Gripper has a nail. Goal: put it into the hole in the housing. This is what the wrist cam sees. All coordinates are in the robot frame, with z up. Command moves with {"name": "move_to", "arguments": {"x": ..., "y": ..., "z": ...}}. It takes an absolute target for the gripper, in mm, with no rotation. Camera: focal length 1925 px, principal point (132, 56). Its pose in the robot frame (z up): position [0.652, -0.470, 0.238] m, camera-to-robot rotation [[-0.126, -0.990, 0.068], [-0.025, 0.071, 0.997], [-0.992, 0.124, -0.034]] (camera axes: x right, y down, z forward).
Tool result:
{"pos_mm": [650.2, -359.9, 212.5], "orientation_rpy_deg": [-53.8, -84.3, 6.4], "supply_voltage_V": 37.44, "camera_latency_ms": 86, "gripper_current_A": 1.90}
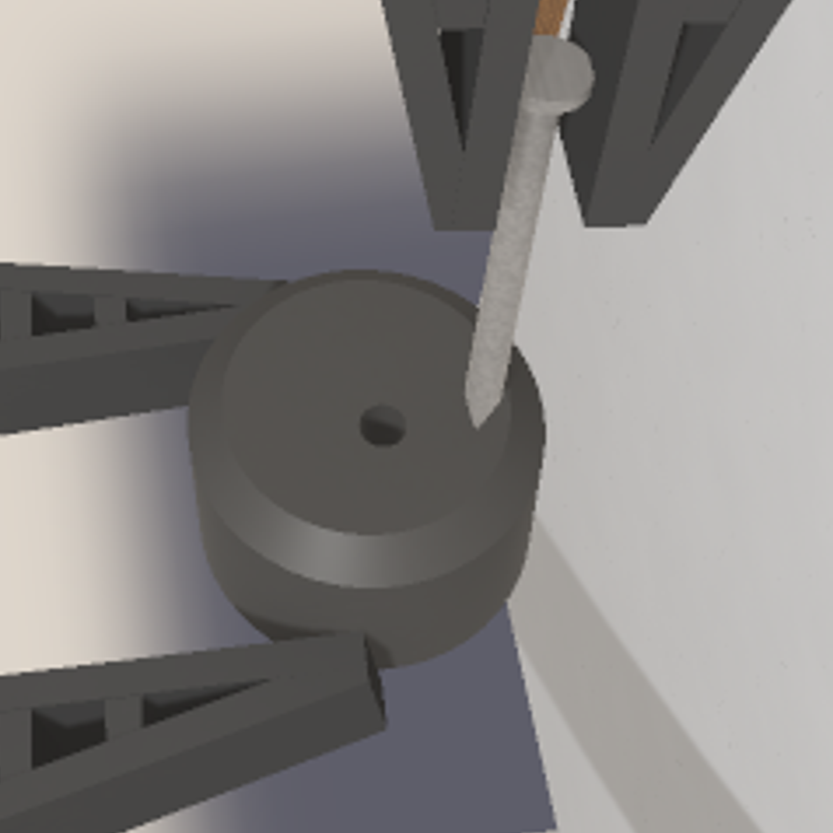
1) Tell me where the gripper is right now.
[650.2, -359.9, 212.5]
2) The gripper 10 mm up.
{"name": "move_to", "arguments": {"x": 650.2, "y": -359.9, "z": 222.5}}
